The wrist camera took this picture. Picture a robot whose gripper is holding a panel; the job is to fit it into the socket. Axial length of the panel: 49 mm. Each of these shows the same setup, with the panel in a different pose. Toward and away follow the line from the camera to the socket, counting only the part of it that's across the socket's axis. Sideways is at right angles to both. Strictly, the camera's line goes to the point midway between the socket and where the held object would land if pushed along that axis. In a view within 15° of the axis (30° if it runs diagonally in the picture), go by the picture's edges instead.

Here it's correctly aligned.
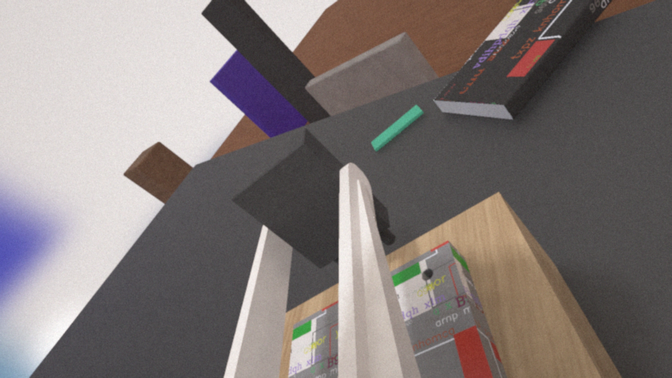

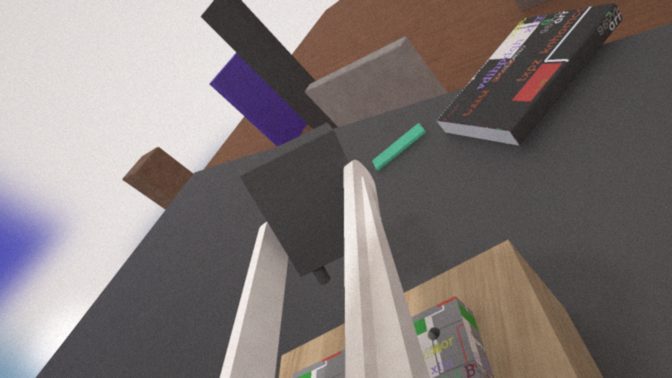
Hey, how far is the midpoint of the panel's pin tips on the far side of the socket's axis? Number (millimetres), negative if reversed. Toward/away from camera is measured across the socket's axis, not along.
12
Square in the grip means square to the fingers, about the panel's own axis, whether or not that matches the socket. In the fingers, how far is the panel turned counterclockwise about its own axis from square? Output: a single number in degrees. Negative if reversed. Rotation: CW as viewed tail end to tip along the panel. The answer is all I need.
19
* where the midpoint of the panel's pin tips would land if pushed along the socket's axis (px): [403, 313]

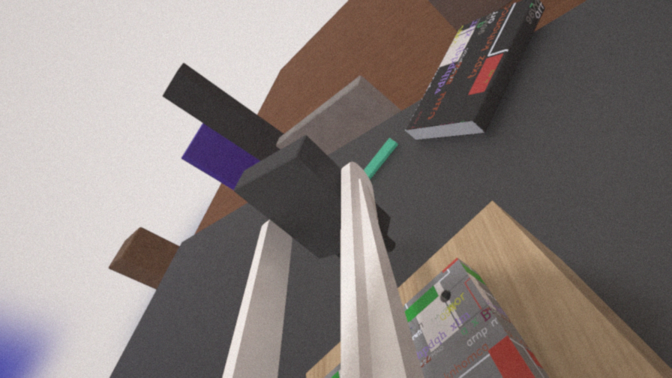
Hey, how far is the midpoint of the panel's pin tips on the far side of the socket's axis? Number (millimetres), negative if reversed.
5
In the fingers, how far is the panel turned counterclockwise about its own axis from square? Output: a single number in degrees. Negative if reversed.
-19
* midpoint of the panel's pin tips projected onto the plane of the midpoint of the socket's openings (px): [428, 290]

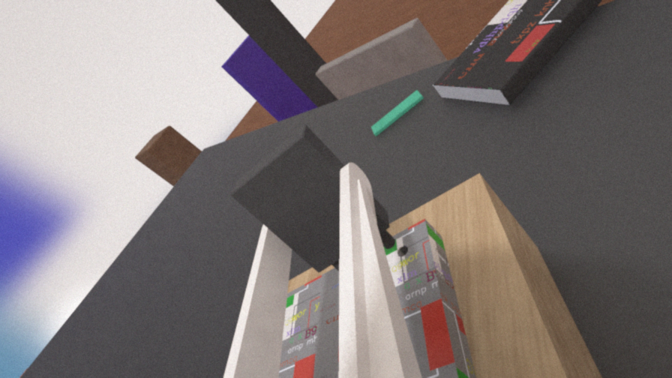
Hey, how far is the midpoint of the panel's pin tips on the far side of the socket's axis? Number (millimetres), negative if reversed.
-11
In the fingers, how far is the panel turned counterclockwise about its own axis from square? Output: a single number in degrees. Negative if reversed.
3
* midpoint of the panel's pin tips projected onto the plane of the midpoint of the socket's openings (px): [393, 279]

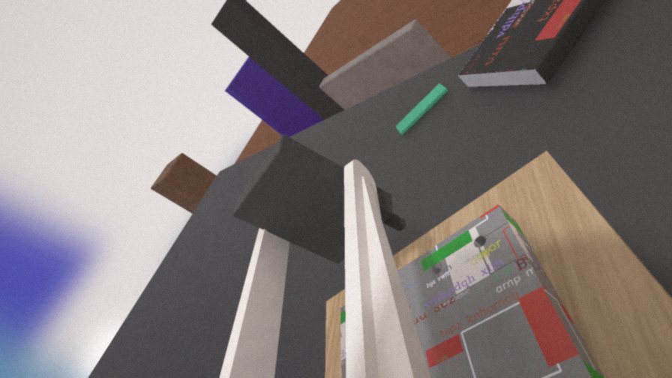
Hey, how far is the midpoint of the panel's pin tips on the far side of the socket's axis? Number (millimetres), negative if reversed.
5
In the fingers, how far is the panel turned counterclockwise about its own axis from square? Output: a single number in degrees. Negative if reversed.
-4
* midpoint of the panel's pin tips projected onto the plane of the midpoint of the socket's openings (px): [430, 274]

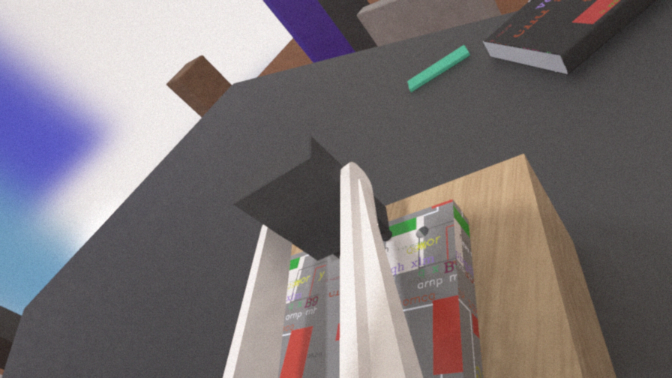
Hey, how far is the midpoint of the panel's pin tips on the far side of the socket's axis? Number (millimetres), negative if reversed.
7
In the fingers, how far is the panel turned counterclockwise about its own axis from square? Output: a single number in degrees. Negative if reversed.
-5
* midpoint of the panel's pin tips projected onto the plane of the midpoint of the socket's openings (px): [369, 249]

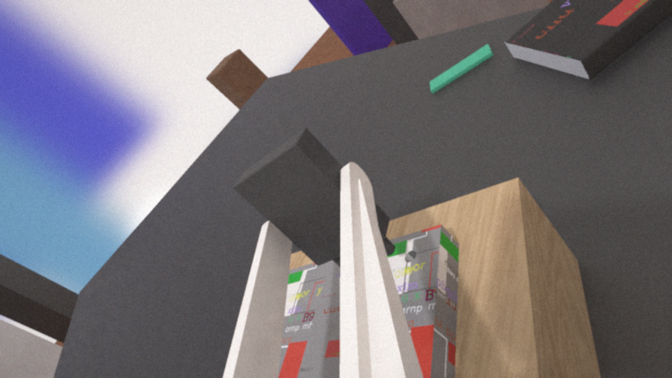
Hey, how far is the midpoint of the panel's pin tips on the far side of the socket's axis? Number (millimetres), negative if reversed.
-3
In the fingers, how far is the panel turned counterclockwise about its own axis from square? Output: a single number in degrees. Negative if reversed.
-13
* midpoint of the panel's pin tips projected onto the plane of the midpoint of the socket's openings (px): [386, 274]

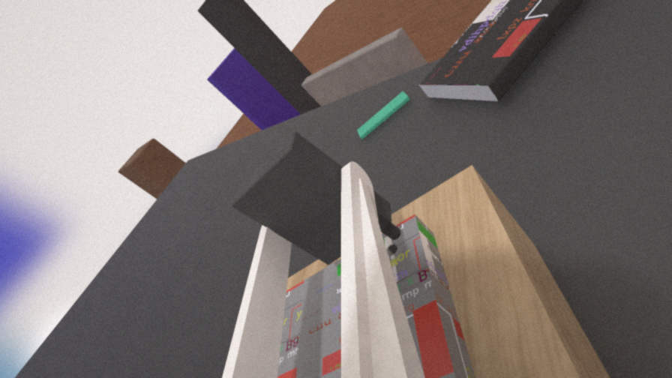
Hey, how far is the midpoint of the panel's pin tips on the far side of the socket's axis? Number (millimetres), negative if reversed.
-1
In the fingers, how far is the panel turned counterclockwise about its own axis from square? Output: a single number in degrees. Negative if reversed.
-5
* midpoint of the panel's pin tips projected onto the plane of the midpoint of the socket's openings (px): [380, 251]
